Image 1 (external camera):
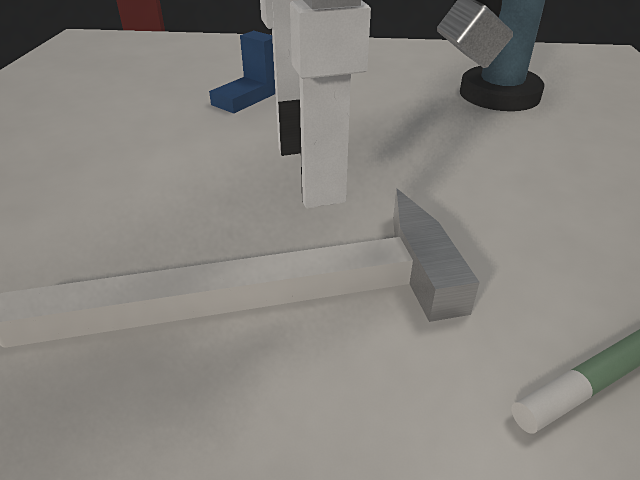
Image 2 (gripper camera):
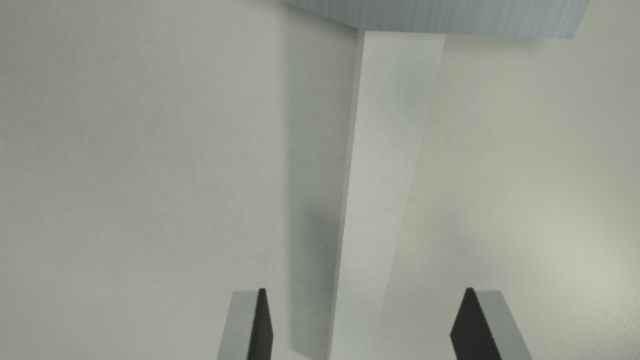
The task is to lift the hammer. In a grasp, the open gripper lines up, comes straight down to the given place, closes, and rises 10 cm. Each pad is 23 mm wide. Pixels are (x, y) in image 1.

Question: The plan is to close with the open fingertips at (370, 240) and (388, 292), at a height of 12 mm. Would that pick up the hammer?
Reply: Yes
